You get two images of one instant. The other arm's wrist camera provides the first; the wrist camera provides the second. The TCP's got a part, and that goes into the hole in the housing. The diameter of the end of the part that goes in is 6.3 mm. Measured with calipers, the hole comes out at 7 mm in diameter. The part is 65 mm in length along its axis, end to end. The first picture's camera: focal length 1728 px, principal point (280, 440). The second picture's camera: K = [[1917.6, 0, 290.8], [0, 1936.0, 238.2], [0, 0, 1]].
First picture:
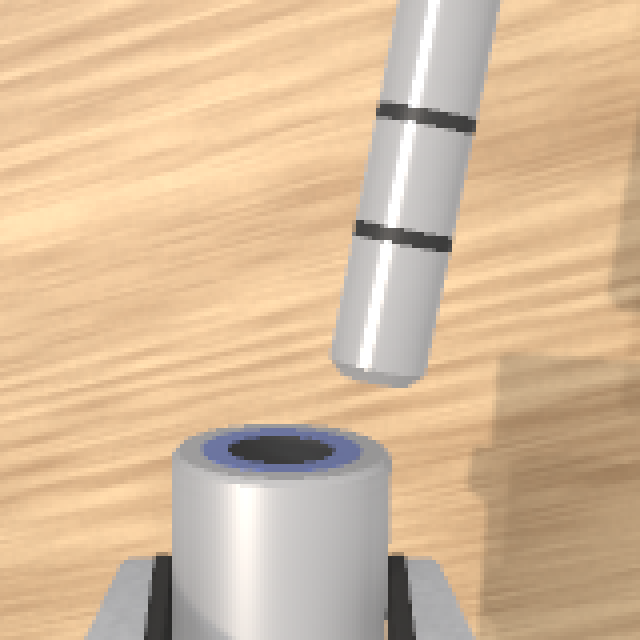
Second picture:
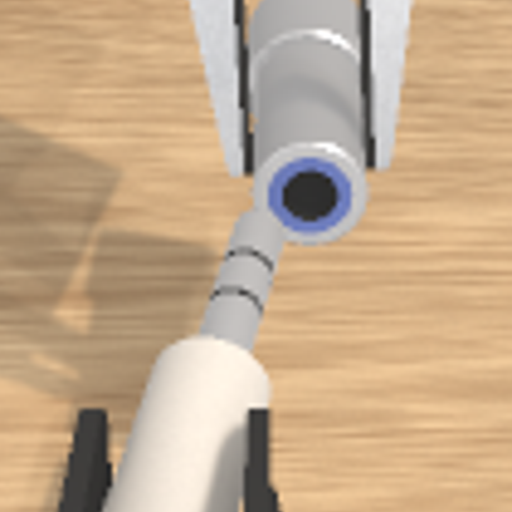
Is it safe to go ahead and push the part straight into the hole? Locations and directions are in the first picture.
Not yet. Swing the part's rear end 10 degrees left and 7 degrees towards the camera, pivoting on its leading end. Move the part 5.9 mm left and 1.9 mm towards the camera. Then guide it straight in.

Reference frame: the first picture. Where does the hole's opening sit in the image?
(281, 449)

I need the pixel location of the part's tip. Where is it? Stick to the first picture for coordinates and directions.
(374, 380)

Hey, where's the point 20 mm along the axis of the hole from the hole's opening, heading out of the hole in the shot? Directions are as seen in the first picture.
(285, 137)

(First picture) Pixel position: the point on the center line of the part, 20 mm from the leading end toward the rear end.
(435, 71)

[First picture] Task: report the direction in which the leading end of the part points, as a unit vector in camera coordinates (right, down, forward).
[-0.18, 0.97, 0.15]

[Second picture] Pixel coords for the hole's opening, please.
(309, 195)

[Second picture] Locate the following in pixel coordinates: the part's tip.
(261, 227)

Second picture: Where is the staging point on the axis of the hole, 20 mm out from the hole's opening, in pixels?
(311, 278)

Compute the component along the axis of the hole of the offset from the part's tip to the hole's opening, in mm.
4.3 mm

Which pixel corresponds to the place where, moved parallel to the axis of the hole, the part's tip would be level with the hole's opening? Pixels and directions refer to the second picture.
(261, 210)

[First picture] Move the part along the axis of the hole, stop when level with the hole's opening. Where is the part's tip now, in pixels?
(373, 443)
